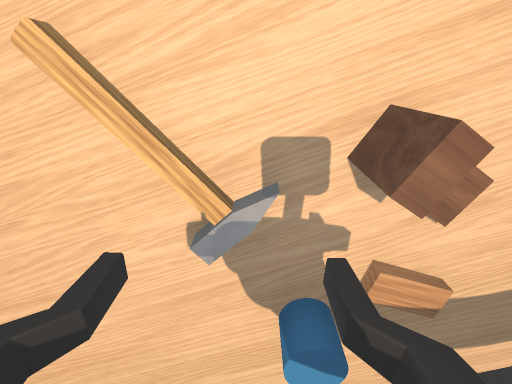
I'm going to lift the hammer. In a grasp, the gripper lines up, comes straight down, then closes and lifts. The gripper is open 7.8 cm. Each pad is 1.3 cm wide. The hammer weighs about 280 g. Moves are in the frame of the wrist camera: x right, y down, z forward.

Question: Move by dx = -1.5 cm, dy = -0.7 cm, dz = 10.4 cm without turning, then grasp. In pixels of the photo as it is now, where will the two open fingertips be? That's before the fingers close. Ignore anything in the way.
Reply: [170, 220] and [271, 223]

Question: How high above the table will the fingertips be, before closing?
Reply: 1.9 cm

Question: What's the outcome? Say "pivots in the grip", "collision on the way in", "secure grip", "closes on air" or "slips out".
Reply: secure grip
